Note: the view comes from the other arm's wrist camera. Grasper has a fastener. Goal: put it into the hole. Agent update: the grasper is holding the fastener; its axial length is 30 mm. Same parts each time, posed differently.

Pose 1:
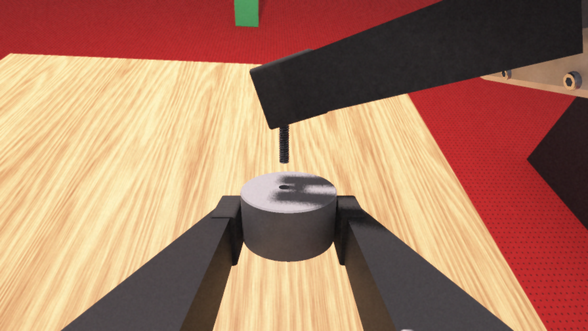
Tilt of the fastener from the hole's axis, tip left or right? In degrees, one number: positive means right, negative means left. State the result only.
0
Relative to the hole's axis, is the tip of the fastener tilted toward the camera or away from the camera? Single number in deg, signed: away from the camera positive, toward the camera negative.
0
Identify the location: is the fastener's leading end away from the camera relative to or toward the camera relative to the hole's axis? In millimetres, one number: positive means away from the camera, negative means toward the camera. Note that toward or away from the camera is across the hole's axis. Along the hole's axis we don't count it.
0
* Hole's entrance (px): (284, 187)

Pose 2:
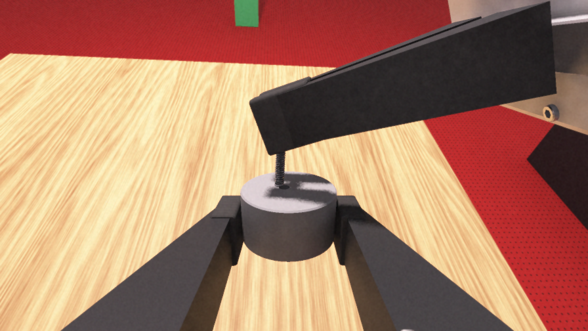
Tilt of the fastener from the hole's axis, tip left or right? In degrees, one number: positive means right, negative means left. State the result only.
-3
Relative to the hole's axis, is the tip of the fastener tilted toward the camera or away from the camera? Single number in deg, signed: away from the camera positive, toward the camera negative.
-1
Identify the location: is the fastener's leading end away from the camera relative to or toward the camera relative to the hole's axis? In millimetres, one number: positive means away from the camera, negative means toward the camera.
2
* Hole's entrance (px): (284, 187)

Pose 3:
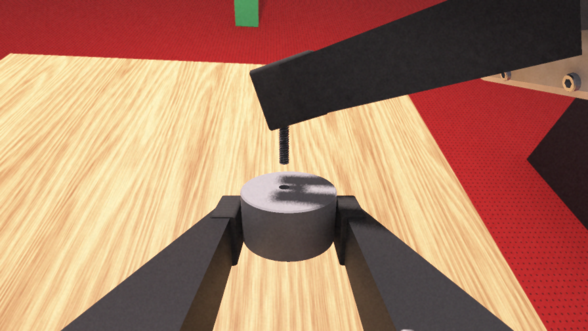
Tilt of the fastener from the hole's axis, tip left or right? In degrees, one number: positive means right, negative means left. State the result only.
0
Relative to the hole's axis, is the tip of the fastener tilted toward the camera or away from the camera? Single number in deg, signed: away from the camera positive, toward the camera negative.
0
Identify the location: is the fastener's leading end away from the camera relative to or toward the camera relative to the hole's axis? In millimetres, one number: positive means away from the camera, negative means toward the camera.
0
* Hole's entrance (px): (284, 187)

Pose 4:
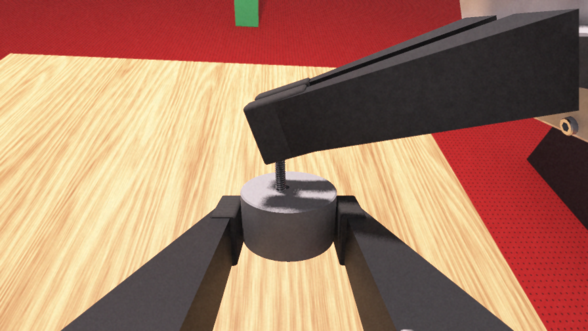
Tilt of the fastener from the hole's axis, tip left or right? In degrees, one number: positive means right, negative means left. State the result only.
1
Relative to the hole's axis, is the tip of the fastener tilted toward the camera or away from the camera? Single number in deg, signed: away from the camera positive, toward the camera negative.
4
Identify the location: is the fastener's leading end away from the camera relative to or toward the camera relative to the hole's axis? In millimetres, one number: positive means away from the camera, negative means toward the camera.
-3
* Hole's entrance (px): (284, 187)
